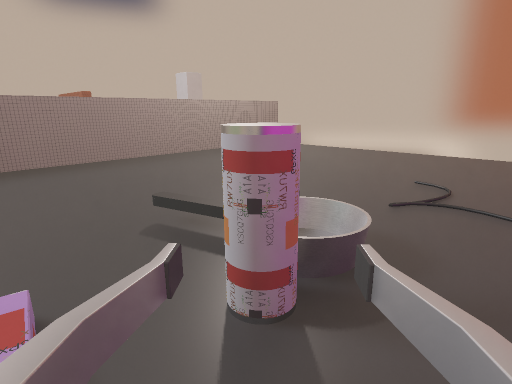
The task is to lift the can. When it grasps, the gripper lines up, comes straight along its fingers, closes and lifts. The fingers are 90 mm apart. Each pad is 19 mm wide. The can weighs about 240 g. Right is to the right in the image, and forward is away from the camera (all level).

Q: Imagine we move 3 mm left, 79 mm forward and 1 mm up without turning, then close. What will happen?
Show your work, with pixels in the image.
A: Open fingertips: [202, 210] and [319, 211]
Their height above the table: 68 mm
Way in: clear.
The fingers overlap it by 42 mm from their tips.
Width at the pads: 52 mm
Once gripped, the pads press on it head-on.
Weight: about 240 g
Center of mass: [261, 219]
The pads can hold that.
Answer: It's held firmly, and lifts cleanly.

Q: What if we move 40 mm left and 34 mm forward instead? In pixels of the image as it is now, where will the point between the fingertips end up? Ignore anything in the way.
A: [202, 235]

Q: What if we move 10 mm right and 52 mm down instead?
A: [285, 344]
